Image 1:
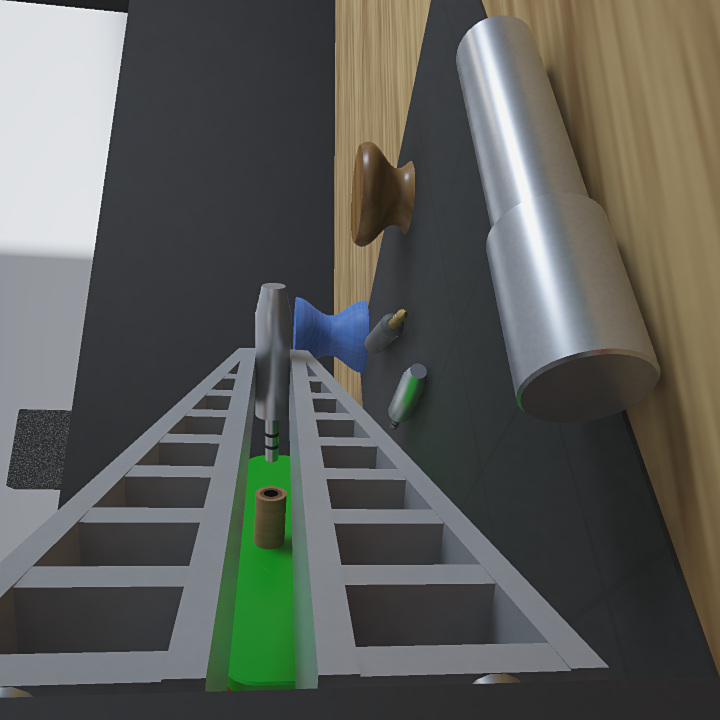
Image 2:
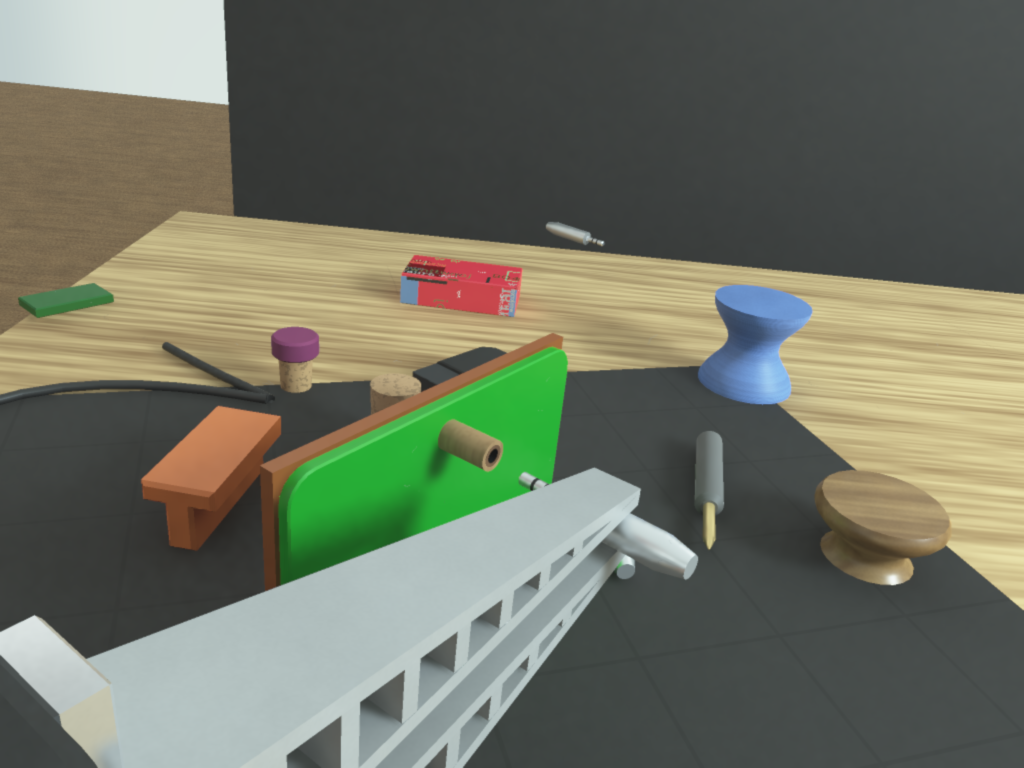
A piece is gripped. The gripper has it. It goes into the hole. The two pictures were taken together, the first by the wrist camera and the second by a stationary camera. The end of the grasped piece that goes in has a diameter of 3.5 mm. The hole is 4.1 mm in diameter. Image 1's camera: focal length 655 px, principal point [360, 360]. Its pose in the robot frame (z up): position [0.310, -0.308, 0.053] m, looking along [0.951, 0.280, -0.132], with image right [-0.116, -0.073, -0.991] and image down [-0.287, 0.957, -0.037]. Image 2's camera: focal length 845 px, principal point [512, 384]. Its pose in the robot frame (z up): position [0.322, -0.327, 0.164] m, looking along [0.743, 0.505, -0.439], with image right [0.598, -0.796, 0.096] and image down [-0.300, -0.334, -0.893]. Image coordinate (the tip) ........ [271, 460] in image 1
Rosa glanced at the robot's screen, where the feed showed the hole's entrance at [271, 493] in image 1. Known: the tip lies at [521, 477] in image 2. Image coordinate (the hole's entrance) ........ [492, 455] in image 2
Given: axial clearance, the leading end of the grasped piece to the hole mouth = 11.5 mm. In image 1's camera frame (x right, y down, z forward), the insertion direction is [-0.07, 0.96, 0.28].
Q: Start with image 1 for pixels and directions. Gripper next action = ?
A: Swing the piece's tail end 5° farther from the camera, pivoting on its tip. Move the piece 3.2 mm farther from the camera. Then slide it straight in.
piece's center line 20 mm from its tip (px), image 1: [272, 392]
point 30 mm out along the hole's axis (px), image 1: [275, 391]
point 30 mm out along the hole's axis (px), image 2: [591, 503]
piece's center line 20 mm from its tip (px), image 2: [586, 512]
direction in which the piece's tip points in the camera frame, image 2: [-0.75, -0.34, 0.57]
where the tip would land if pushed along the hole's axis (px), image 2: [485, 460]
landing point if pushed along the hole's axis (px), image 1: [270, 499]
